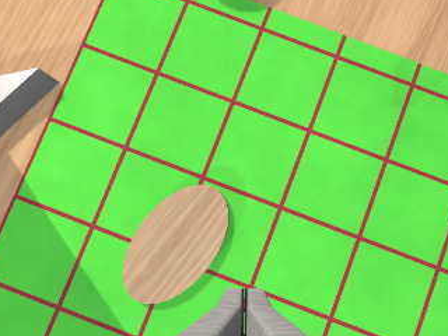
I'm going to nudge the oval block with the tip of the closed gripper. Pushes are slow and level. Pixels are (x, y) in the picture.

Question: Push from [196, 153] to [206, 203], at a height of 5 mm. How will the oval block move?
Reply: It slides, and turns clockwise by about 20° (seen from above).
